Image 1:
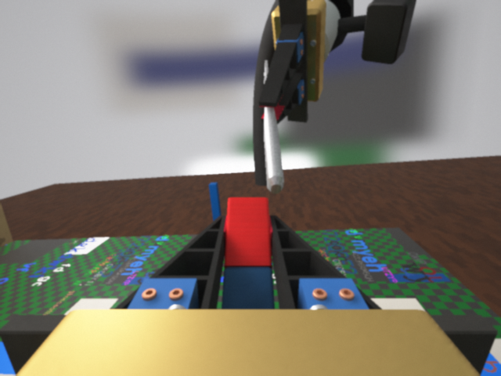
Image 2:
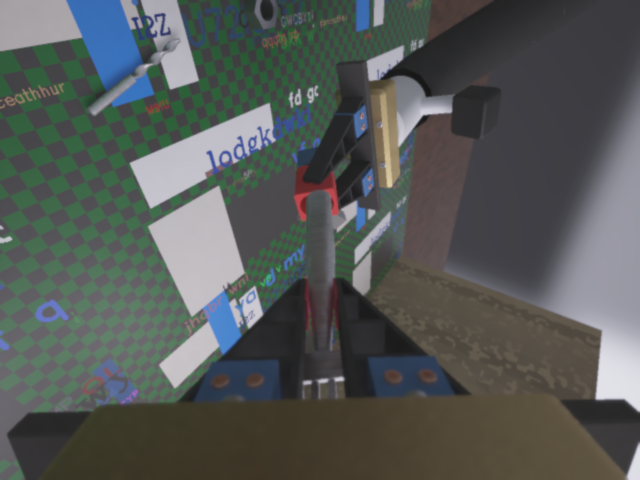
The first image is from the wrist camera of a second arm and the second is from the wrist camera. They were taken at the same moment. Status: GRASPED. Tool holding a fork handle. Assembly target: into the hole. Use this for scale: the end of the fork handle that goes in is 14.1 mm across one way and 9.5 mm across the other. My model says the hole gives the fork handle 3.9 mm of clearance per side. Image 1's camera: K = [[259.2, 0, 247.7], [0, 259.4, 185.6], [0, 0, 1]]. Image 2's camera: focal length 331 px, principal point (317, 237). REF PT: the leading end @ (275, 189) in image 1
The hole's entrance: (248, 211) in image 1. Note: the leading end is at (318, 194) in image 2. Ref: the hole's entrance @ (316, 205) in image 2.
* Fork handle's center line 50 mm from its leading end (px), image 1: (271, 132)
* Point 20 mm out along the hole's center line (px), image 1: (248, 183)
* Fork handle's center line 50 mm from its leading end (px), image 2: (320, 253)
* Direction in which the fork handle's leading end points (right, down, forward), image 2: [-0.01, -0.65, 0.76]
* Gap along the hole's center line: 12.5 mm
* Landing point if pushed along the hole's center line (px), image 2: (318, 183)
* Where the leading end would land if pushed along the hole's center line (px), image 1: (277, 207)

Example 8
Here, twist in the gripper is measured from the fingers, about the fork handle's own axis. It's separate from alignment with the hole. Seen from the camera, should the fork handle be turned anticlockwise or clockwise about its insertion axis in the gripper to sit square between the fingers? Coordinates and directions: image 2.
Clockwise

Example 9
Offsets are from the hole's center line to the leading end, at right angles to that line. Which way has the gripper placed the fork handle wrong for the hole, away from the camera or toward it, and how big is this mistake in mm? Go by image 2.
Toward the camera, 16.3 mm.

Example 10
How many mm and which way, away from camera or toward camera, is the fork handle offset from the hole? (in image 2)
16.3 mm toward the camera.

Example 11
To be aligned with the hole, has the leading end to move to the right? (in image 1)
No
